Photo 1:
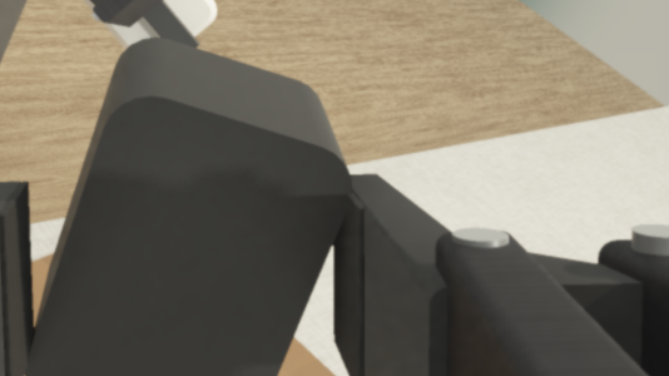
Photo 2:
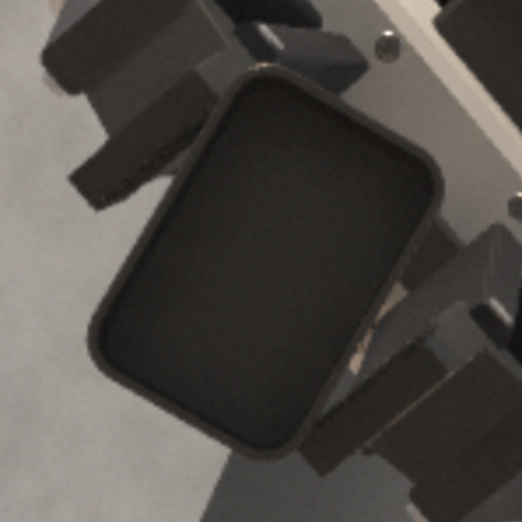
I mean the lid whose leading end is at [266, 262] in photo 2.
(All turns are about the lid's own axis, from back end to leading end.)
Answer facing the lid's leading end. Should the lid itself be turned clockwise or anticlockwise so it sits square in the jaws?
Clockwise

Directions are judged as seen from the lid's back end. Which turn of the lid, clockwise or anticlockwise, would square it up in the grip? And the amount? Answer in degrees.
Anticlockwise, 20°

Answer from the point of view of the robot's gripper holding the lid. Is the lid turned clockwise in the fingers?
Yes

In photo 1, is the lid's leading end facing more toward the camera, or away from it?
Away

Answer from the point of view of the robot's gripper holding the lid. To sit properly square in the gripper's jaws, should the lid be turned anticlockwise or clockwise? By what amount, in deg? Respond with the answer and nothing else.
Anticlockwise, 20°

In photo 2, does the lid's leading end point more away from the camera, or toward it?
Toward
